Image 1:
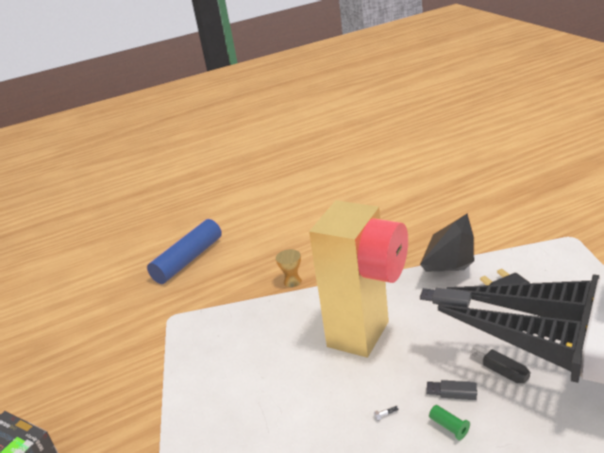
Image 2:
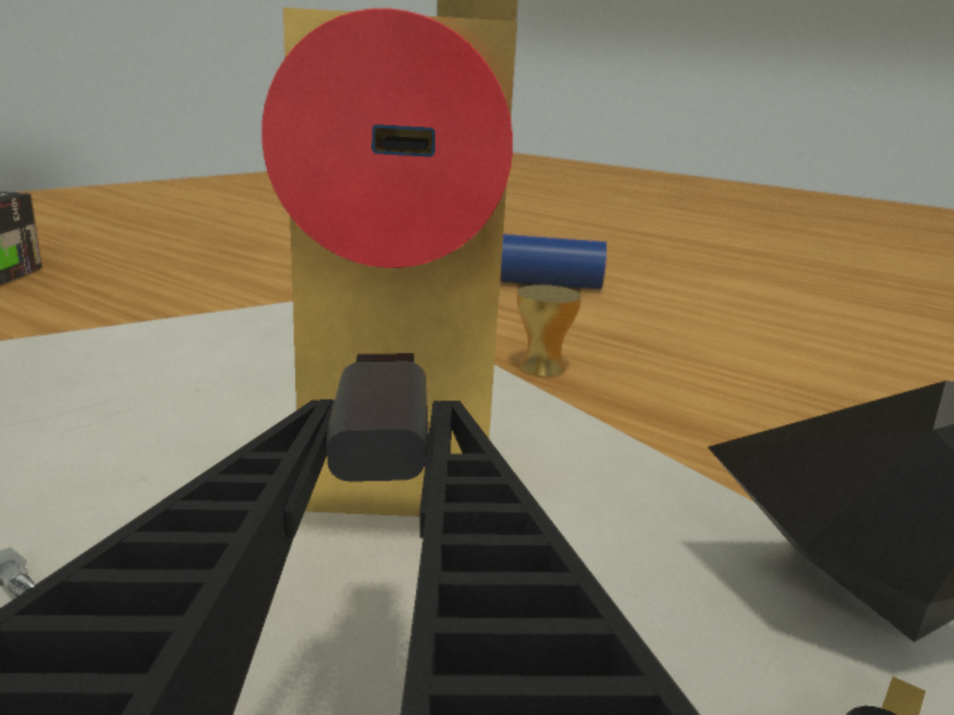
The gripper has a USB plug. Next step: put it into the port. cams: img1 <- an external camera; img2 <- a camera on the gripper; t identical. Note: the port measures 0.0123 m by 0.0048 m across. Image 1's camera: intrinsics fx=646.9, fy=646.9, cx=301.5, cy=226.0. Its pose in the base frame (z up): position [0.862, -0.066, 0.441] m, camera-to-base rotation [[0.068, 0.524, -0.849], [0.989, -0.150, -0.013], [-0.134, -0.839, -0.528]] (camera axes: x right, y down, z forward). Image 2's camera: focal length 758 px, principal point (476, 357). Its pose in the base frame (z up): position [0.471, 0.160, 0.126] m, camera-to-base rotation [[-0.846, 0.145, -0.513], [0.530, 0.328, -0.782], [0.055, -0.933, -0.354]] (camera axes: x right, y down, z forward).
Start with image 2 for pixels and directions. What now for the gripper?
Tilt the USB plug's tail end 4° to the left, pivoting on its tip. Roll it 2° clockwise, as seen from its tail end. Move the USB plug 4 mm to the right and 44 mm toward the top of the picture. Then guide it straight in.
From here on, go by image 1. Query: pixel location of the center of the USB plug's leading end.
(421, 293)
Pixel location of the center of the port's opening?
(399, 249)
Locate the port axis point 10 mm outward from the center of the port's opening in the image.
(409, 251)
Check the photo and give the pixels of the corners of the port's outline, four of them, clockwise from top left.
(401, 243), (401, 248), (396, 255), (396, 251)
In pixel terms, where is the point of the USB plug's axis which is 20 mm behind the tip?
(443, 296)
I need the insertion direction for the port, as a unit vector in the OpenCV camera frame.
[-0.88, -0.15, 0.46]
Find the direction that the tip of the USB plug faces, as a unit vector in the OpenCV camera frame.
[-0.90, -0.09, 0.42]
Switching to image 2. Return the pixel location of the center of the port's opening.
(403, 140)
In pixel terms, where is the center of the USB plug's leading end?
(385, 363)
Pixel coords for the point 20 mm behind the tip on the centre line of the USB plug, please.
(382, 399)
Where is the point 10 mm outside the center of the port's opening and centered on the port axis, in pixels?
(399, 145)
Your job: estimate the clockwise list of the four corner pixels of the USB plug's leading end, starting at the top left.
(356, 353), (414, 352), (414, 372), (357, 373)
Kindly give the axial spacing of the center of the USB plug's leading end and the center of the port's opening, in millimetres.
19
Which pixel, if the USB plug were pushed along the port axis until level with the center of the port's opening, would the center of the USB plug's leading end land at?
(394, 333)
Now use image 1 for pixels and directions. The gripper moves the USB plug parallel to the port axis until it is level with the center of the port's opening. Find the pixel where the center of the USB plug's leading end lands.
(401, 289)
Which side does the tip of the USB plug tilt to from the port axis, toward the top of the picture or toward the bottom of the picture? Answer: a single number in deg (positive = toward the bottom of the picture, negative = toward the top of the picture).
4
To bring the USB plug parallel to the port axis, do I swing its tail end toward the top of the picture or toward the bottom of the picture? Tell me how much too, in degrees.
4° down
